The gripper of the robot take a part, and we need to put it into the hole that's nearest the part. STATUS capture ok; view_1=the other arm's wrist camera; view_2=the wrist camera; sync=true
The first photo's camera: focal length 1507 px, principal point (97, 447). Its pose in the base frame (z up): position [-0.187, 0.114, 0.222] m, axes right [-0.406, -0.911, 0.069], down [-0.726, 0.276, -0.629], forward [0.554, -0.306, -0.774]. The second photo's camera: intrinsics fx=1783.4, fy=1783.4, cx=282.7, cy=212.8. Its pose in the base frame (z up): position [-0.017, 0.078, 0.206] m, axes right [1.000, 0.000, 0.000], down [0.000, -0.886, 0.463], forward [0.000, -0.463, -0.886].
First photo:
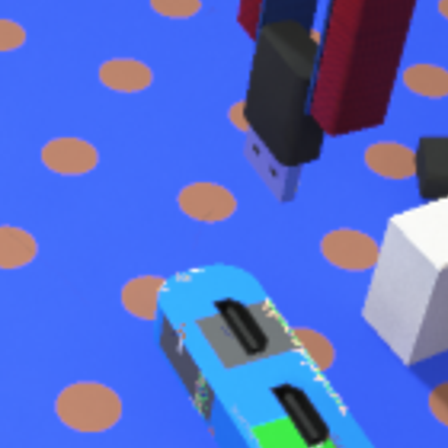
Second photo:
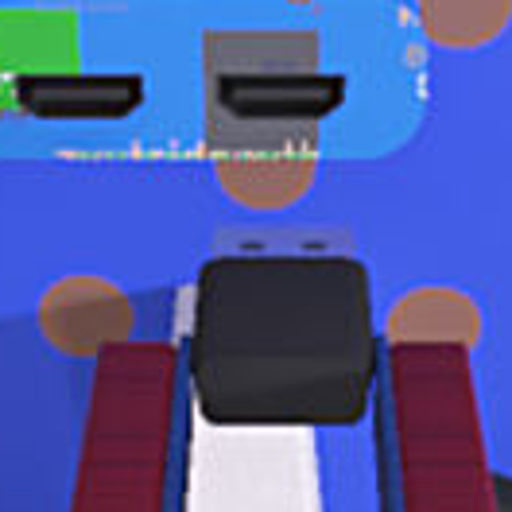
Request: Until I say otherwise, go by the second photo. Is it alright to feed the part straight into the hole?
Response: Yes. It's lined up and straight, so slide it straight in.
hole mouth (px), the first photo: (243, 325)
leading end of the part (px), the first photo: (272, 176)
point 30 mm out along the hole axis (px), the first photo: (267, 209)
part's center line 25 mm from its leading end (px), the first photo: (296, 59)
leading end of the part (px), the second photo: (283, 245)
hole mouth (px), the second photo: (281, 96)
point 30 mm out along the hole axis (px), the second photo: (280, 212)
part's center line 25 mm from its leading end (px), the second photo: (283, 380)
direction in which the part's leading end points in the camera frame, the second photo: [0.00, -0.46, 0.89]
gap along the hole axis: 38 mm
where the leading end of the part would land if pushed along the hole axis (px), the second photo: (283, 95)
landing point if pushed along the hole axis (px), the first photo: (241, 324)
